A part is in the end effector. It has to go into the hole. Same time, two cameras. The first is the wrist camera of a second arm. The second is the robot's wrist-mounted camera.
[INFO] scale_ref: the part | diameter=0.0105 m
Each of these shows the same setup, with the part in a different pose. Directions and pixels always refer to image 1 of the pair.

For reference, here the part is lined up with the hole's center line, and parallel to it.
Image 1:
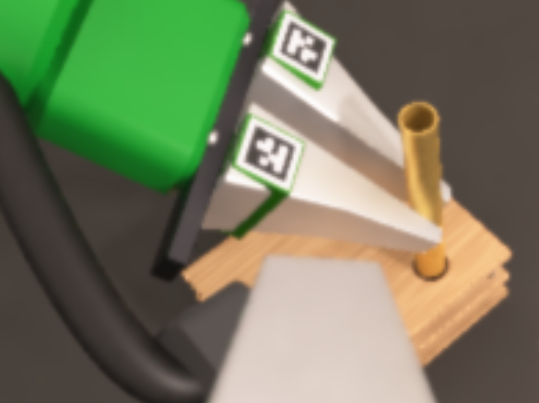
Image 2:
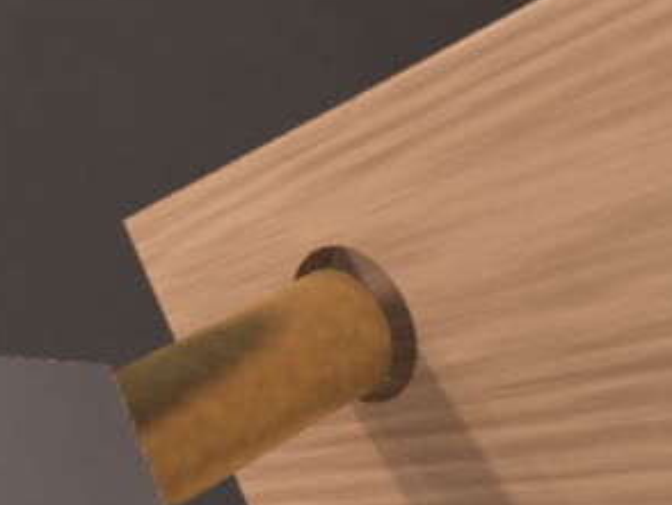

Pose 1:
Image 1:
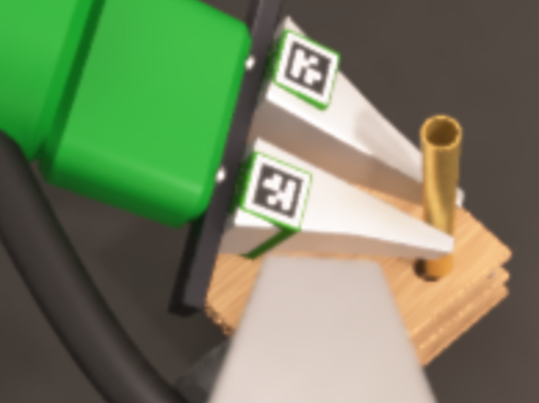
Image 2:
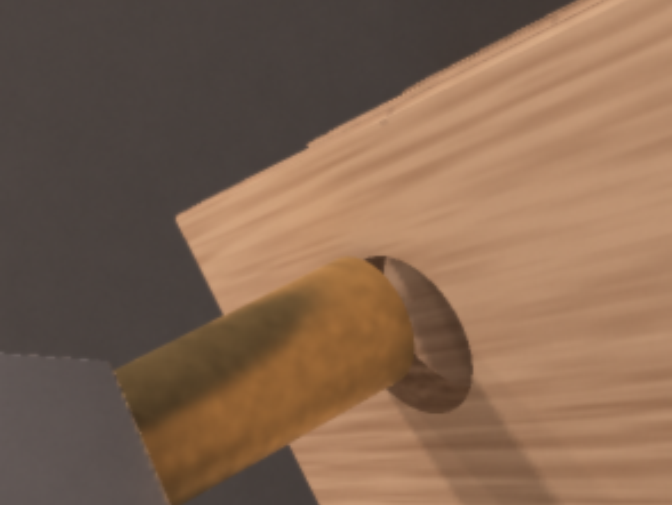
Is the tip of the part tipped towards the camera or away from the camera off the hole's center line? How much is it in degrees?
3° away
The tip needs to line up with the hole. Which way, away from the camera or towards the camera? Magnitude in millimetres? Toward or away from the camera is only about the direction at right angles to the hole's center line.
1 mm away
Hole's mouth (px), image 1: (430, 265)

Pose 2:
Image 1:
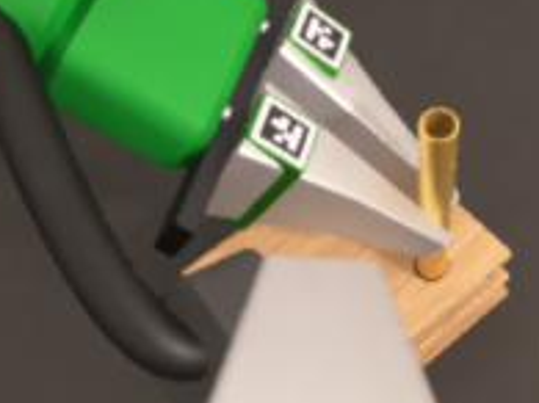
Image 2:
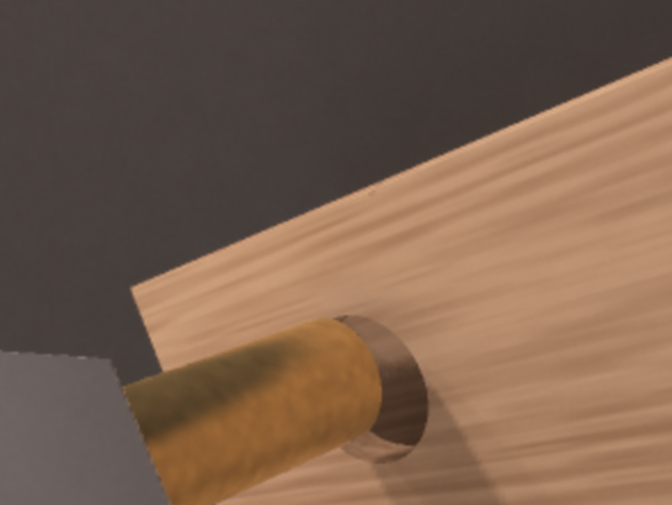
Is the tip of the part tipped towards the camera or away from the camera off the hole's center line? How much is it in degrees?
2° away
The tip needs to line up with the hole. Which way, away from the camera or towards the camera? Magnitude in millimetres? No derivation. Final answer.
3 mm away
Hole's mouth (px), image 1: (430, 265)

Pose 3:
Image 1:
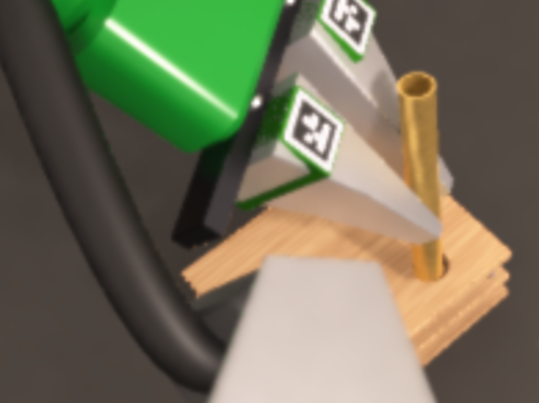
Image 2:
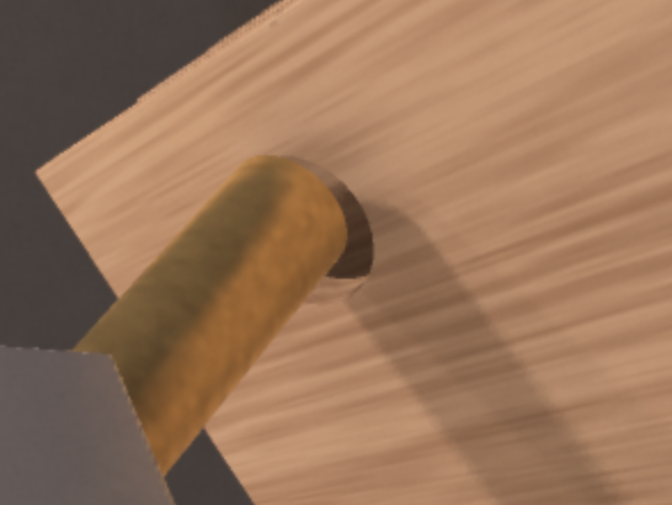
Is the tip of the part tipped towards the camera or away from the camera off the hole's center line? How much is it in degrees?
10° towards
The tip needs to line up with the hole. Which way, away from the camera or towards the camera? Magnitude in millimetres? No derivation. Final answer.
4 mm away
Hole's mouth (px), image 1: (430, 265)

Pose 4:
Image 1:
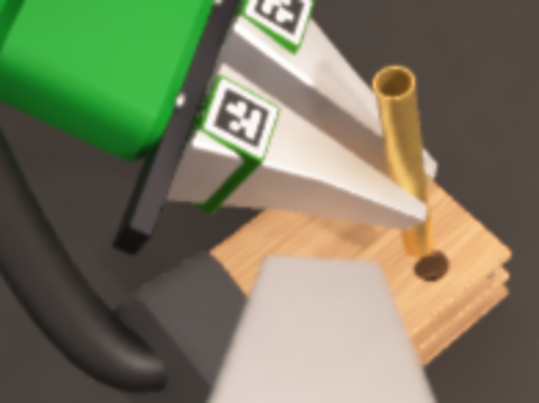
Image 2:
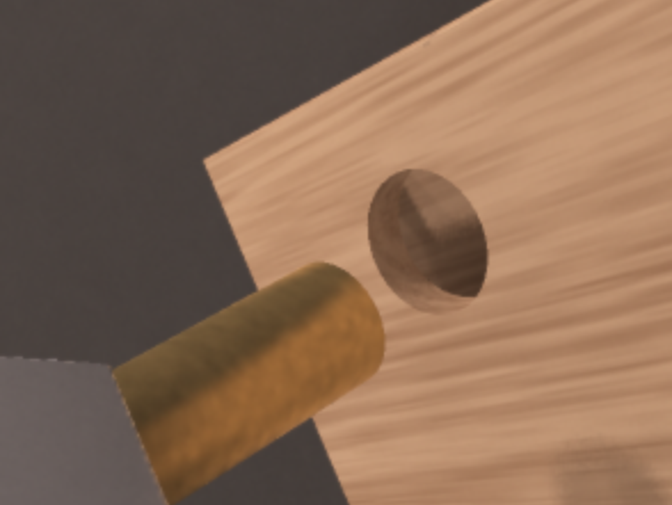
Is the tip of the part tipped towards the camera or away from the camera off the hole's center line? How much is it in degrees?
0°
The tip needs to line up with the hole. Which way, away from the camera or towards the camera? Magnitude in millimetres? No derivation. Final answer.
0 mm
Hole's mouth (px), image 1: (430, 265)
